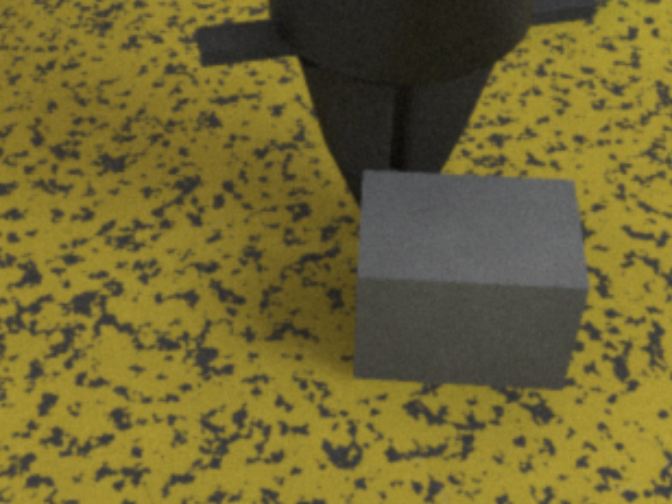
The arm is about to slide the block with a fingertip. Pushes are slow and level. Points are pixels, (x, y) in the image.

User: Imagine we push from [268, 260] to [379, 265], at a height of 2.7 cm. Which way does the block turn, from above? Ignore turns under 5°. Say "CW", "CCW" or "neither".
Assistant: neither
